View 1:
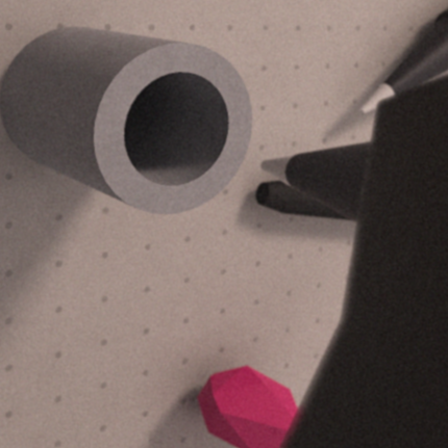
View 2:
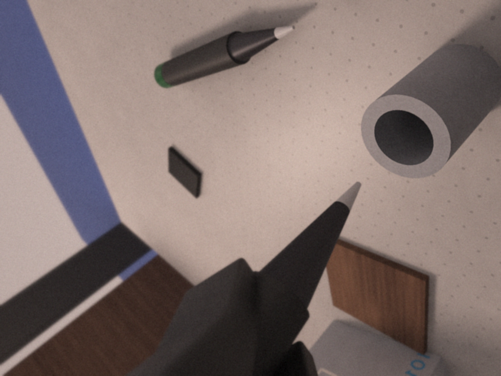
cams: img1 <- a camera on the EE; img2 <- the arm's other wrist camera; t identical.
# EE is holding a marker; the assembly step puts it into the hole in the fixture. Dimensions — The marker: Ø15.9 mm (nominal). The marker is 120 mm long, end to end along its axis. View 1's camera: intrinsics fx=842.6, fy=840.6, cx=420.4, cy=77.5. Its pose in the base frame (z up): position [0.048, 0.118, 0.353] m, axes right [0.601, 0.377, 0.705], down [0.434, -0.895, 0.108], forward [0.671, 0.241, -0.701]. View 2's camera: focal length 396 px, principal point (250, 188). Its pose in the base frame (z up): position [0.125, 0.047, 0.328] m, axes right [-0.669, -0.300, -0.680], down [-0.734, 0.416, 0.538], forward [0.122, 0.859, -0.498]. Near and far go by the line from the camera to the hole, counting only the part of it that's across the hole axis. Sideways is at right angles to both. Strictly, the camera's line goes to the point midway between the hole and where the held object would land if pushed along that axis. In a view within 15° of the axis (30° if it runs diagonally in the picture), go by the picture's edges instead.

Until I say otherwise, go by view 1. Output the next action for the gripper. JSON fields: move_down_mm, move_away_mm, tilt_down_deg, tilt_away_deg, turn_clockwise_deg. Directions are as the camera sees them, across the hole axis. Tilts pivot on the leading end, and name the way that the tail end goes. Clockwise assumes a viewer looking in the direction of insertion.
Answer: {"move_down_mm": -1.4, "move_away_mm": 0.6, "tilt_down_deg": 4, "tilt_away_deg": 8, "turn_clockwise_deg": 0}
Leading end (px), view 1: (265, 165)
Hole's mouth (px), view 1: (178, 129)
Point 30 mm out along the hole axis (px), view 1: (288, 161)
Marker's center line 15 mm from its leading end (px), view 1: (324, 175)
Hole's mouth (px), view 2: (402, 138)
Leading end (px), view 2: (358, 183)
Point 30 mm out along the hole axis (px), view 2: (346, 192)
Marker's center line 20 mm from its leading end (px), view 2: (320, 237)
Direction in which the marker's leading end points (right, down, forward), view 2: [0.59, -0.66, 0.47]
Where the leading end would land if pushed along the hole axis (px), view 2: (406, 137)
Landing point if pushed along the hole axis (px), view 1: (172, 136)
